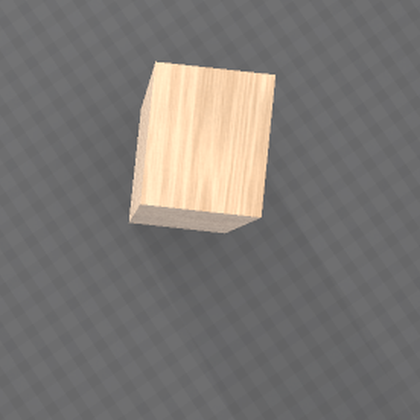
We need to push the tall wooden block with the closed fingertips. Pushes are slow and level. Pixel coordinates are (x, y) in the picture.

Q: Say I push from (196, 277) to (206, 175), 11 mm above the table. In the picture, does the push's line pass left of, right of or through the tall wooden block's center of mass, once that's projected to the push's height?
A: Right of it

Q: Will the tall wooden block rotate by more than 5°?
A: Yes.
